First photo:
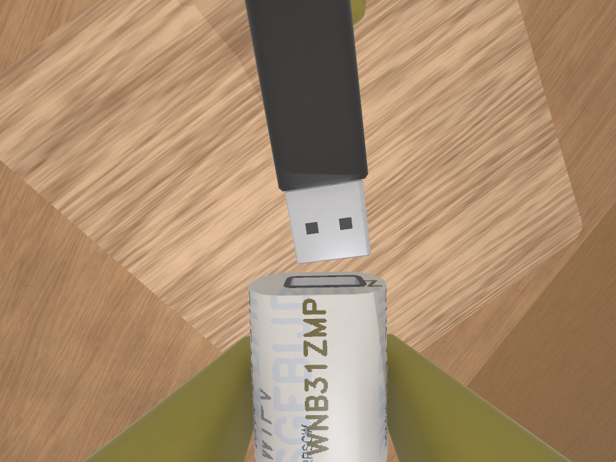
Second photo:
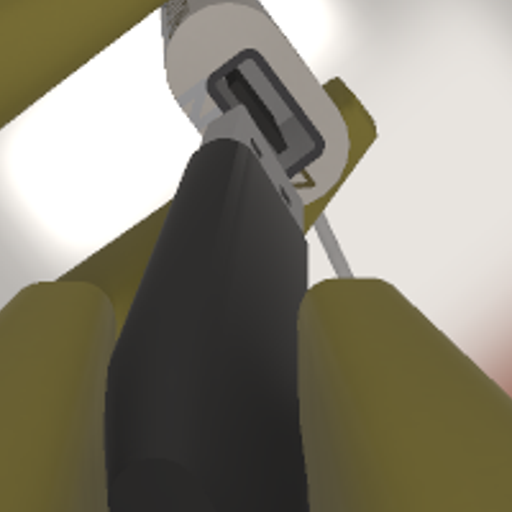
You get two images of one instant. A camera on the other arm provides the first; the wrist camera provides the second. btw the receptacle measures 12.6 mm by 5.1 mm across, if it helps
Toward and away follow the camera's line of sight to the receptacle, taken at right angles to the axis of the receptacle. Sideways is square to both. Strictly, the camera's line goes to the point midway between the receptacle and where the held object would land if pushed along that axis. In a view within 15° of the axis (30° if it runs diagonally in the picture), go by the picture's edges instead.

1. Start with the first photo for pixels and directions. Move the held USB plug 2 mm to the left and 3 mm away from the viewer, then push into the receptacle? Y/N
No. Tilt the held USB plug's rear end 7 deg to the right and 9 deg away from the viewer, pivoting on its tip. Roll it 4 deg anticlockwise, as seen from its rear end. Then make that move, and guide it straight in.
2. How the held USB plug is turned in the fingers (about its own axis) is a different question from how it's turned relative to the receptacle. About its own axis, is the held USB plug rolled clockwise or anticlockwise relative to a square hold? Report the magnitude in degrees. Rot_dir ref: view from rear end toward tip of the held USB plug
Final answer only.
31 deg anticlockwise
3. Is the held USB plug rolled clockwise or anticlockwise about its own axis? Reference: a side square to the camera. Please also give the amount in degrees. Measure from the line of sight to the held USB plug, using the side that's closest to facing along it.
1 deg clockwise
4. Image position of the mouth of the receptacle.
[324, 281]
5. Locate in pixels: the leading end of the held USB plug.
[333, 255]
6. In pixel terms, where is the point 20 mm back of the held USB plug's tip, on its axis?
[315, 132]
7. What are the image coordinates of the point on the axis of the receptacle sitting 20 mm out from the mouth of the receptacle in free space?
[322, 173]
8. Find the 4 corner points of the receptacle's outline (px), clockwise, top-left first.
[292, 277], [355, 276], [360, 284], [289, 285]
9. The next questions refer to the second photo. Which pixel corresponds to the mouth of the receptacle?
[265, 115]
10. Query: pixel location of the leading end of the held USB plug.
[255, 162]
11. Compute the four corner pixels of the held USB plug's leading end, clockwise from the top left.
[206, 123], [242, 102], [304, 202], [267, 223]
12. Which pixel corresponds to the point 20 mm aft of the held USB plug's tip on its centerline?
[239, 252]
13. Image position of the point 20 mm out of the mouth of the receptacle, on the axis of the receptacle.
[298, 190]
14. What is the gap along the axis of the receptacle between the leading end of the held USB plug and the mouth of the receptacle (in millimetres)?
5
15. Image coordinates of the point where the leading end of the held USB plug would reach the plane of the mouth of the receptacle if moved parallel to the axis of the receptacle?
[248, 144]
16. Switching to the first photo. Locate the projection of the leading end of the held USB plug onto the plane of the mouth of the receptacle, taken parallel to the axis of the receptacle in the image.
[333, 286]
